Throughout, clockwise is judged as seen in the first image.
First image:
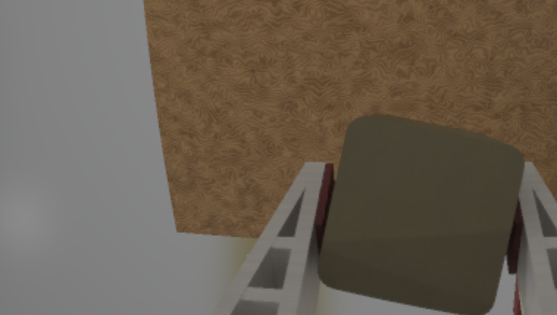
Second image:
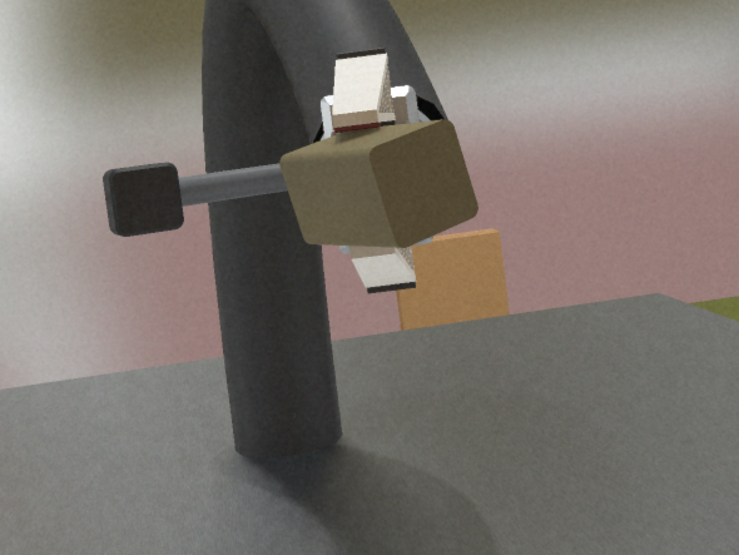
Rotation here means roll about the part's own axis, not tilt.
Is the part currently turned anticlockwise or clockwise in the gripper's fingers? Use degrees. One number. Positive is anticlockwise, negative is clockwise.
-12
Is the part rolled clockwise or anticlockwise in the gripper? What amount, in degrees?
clockwise, 12°
